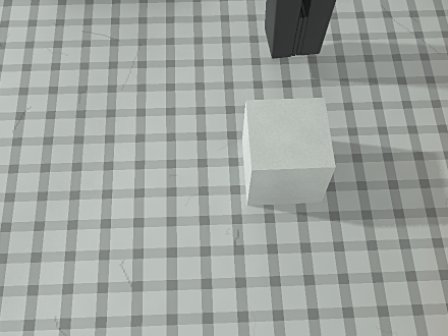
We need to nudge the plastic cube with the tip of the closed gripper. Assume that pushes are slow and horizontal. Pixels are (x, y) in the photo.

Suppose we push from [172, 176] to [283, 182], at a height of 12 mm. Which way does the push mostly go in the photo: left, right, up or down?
right

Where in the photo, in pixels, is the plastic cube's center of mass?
[284, 153]

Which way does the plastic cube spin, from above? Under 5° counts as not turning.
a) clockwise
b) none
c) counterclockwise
c
